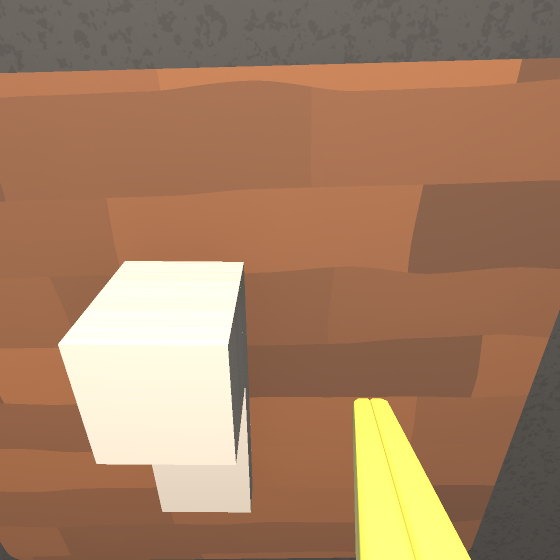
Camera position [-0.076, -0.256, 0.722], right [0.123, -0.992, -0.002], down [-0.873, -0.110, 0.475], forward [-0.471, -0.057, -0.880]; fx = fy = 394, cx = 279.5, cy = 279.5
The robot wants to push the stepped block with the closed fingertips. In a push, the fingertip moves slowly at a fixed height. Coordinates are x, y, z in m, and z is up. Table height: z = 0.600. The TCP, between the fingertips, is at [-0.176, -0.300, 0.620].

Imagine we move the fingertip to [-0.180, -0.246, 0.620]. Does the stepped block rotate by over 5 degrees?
No.
